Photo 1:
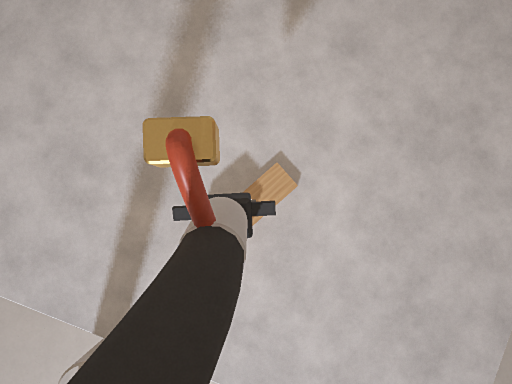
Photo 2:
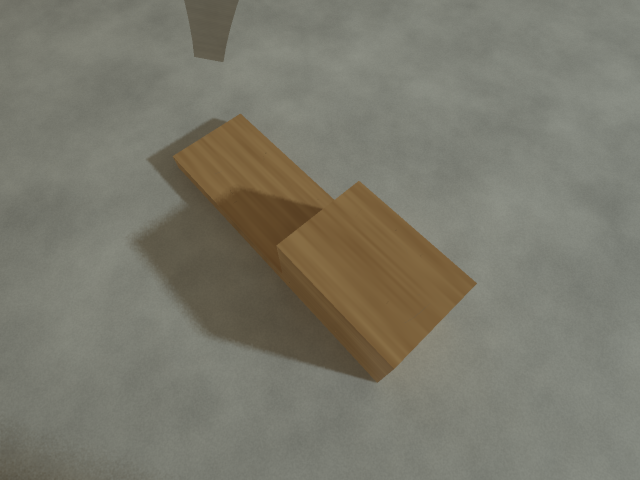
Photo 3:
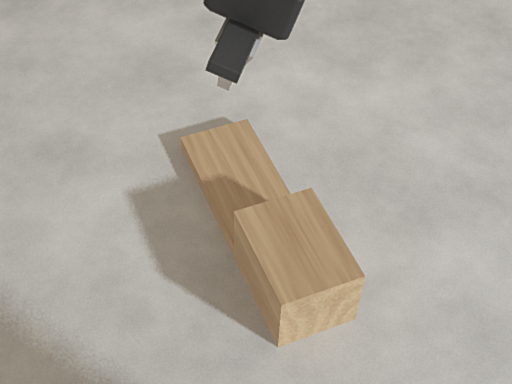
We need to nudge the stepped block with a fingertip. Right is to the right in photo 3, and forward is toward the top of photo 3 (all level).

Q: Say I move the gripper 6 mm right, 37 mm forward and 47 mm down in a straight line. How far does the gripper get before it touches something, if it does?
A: All the way
